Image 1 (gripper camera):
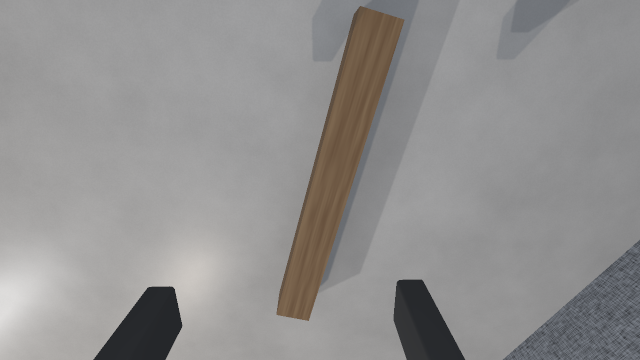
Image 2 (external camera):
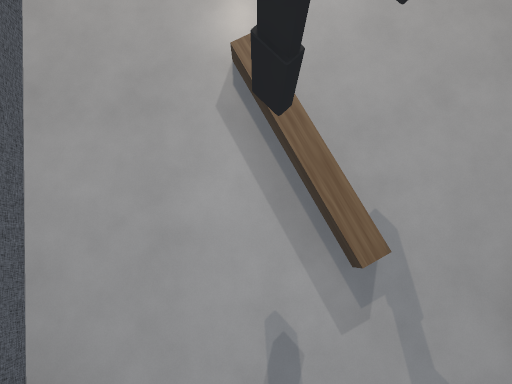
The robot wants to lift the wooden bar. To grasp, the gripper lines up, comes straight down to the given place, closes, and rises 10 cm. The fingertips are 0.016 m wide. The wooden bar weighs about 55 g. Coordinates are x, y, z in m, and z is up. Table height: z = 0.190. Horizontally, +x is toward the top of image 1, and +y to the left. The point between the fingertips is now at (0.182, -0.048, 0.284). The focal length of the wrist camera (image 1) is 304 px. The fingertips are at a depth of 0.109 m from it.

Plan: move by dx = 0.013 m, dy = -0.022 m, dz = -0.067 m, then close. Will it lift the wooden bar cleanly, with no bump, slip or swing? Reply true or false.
false

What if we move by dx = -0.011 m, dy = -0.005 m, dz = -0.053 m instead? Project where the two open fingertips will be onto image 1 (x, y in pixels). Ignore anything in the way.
(232, 249) and (376, 246)

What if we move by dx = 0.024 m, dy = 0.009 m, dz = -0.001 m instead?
(140, 245) and (371, 240)
